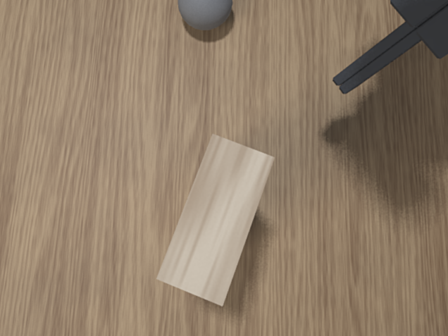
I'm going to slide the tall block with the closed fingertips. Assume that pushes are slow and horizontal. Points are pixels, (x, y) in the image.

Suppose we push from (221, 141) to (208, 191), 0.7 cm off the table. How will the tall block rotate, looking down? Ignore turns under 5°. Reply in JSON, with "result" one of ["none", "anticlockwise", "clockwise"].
{"result": "none"}
